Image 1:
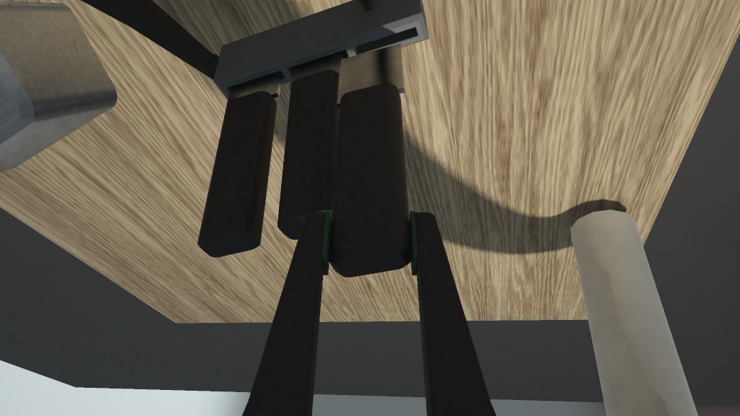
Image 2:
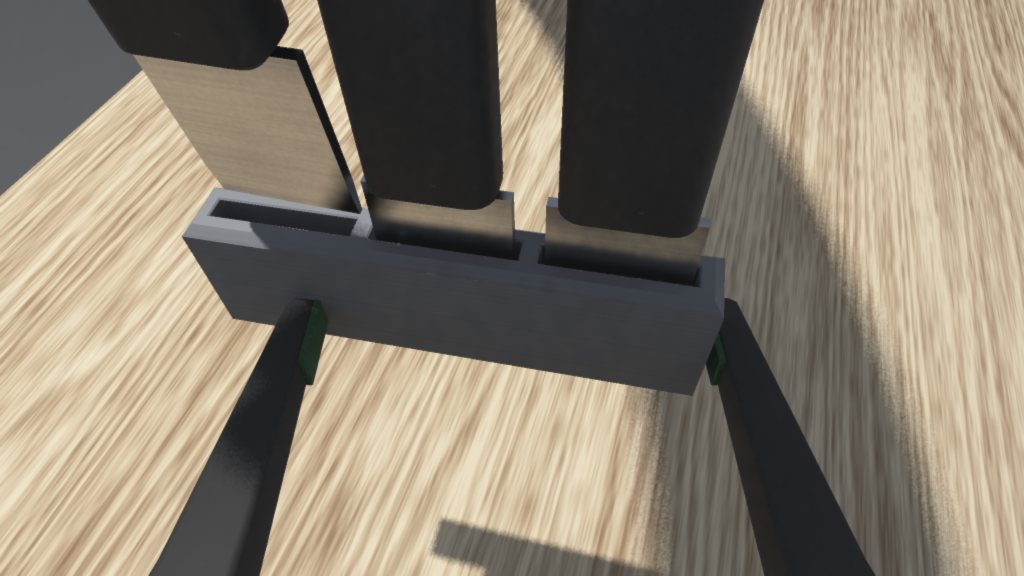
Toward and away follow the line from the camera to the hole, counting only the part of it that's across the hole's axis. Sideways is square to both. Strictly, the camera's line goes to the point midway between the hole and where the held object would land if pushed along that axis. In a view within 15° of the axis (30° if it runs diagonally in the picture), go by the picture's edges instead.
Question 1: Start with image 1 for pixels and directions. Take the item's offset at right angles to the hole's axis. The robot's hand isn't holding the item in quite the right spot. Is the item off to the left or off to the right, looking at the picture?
It's off to the left.
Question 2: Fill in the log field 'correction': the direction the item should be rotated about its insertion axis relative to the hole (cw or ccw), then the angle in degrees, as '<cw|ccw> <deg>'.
ccw 3
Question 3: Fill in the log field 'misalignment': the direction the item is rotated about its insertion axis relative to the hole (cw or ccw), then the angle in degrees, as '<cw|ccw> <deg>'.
cw 3
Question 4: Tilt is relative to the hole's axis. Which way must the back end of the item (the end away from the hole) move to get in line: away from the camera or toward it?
Away from the camera
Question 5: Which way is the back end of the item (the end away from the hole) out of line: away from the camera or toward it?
Toward it
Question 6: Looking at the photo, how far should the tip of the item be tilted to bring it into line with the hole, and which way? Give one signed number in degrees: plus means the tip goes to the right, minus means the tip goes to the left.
-2°
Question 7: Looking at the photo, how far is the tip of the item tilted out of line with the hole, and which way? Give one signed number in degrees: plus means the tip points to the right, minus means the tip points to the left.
2°
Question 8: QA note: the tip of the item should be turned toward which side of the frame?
Left
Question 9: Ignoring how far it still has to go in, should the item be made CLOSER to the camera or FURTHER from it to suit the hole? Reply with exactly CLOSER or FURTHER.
FURTHER
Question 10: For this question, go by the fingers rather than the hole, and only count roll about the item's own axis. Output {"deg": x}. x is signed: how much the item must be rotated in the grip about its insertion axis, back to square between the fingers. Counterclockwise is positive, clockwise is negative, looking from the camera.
{"deg": -16}
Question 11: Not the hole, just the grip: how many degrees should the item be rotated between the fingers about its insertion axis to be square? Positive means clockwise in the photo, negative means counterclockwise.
16°
